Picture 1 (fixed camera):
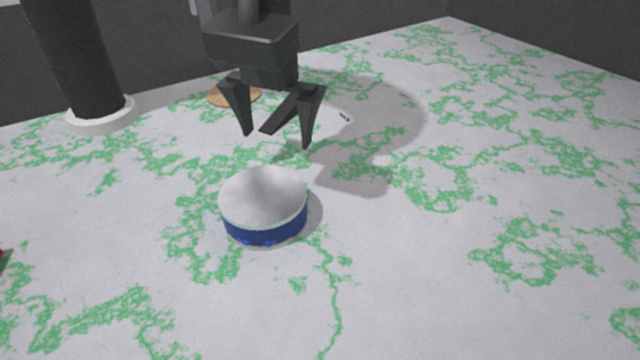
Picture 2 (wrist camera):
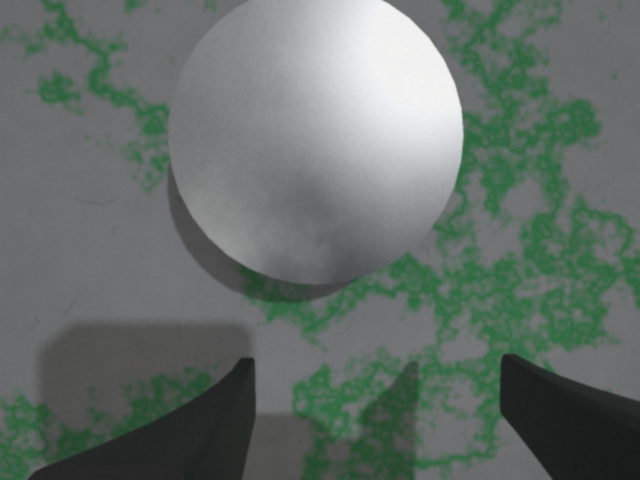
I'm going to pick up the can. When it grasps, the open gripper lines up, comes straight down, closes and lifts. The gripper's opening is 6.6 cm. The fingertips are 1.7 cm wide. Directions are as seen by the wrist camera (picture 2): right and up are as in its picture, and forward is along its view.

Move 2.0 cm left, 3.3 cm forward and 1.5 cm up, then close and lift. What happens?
The fingers miss it, and close on air.

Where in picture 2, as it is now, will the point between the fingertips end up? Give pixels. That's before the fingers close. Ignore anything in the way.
[308, 309]
